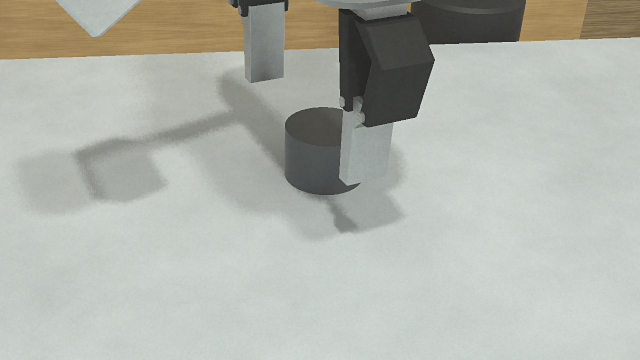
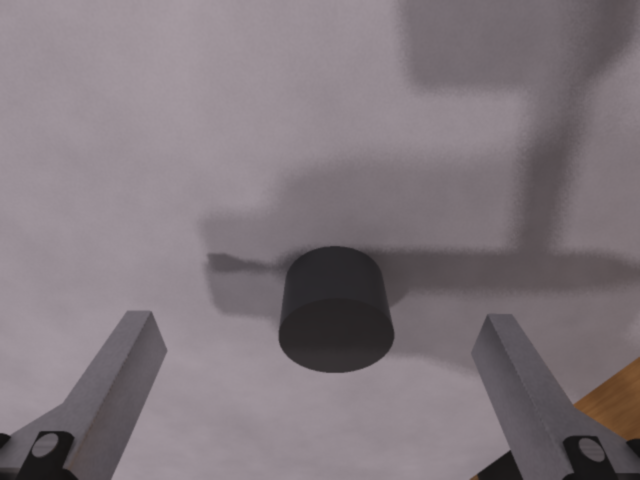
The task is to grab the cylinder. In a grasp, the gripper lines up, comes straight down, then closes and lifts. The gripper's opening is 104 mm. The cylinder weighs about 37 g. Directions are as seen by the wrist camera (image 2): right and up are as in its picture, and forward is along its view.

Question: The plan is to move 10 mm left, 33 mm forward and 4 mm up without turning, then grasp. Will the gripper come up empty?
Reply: No.

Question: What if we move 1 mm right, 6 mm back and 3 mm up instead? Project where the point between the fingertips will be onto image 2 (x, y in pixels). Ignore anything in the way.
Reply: [322, 329]
